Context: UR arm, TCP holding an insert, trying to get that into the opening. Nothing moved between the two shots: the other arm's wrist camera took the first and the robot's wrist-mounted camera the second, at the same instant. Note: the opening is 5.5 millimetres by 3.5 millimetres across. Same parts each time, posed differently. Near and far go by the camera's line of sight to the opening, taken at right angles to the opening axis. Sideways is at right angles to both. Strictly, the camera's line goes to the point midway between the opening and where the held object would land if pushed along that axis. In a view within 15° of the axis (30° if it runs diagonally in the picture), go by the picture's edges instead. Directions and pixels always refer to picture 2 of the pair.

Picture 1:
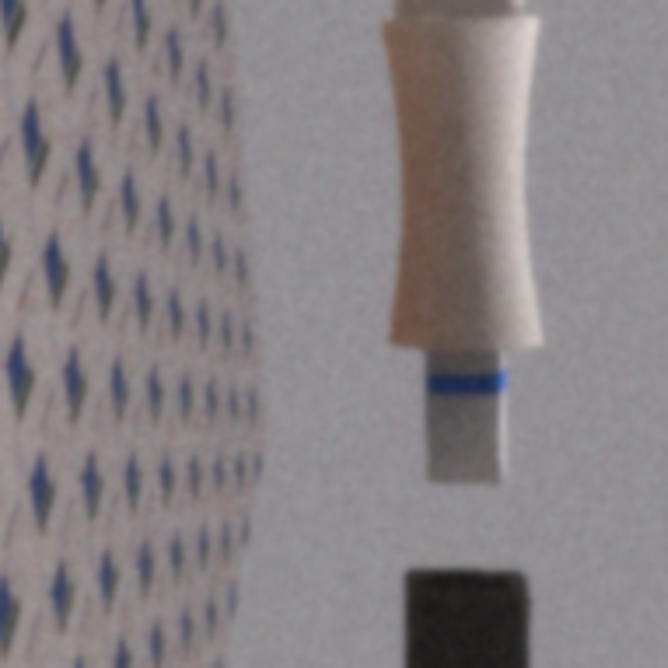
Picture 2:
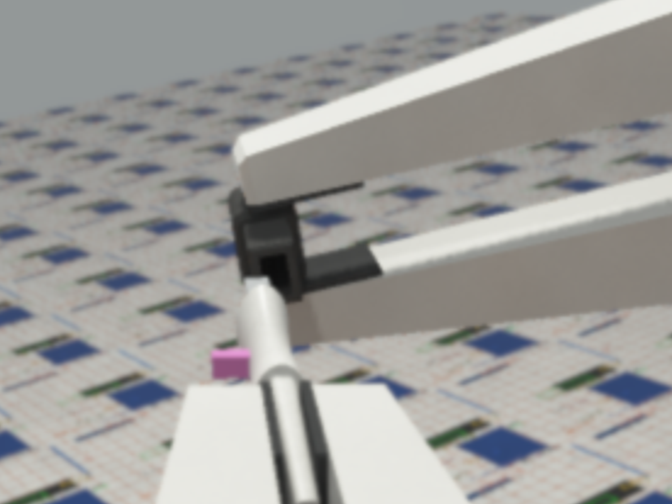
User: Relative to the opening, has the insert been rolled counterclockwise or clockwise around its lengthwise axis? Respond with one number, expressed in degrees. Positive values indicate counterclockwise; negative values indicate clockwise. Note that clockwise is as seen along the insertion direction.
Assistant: -9
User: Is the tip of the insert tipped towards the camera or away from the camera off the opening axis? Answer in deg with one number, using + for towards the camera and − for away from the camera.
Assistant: +2
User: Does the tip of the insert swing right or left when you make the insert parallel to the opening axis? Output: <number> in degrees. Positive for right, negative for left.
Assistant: +1
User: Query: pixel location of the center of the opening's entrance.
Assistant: [275, 276]

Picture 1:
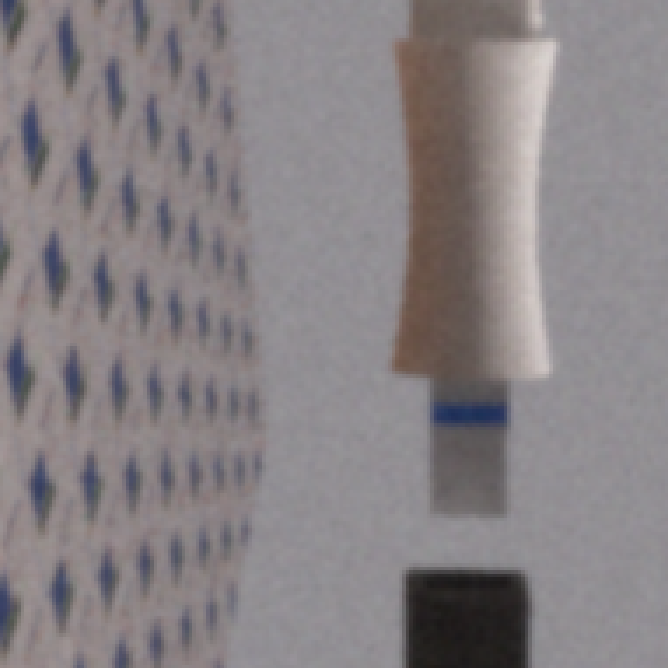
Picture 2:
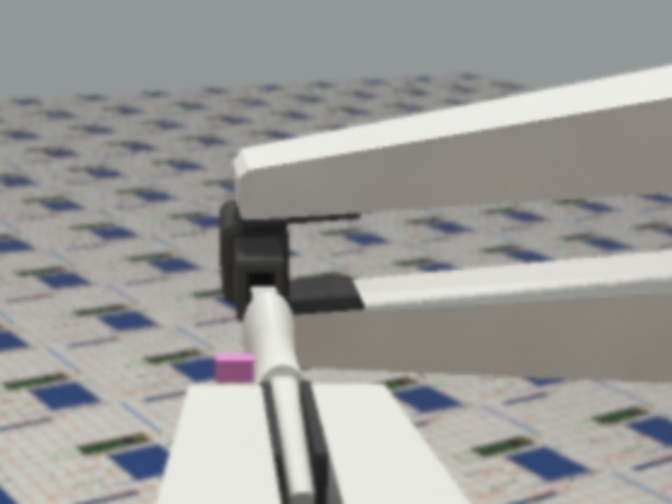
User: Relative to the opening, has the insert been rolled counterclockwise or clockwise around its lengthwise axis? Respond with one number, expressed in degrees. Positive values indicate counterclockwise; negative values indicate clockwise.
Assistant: 0
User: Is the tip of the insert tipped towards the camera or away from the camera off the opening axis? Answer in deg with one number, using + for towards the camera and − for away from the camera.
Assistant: 0
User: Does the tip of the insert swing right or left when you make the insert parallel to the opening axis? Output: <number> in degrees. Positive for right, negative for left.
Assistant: 0
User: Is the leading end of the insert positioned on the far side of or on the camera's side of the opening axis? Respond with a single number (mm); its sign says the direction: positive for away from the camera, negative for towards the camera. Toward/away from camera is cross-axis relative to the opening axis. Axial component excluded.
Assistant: 0.0
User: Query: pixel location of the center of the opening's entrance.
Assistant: [261, 293]

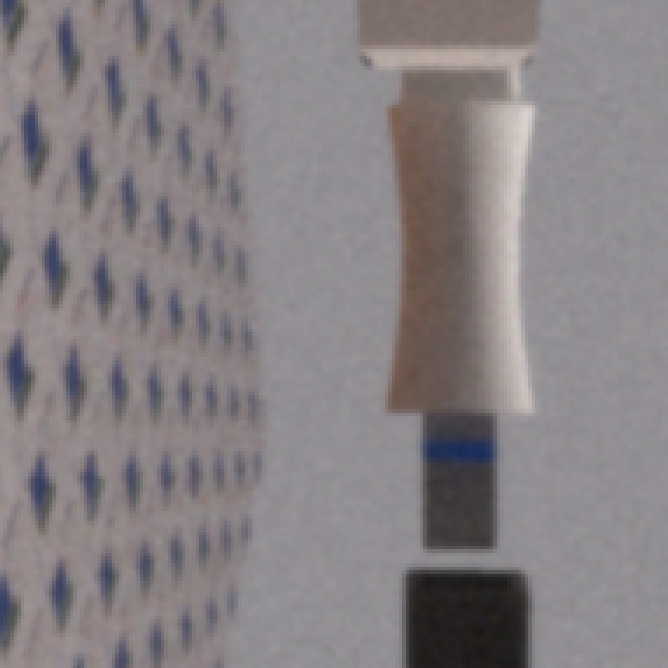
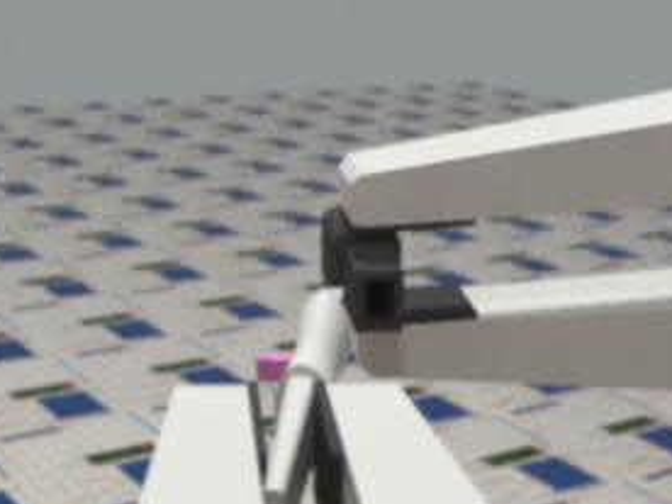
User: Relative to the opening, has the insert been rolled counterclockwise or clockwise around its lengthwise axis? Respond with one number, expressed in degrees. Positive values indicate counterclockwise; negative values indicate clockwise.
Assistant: +3
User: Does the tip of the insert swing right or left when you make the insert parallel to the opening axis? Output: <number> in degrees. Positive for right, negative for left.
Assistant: -11
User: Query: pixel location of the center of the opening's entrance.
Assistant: [379, 302]
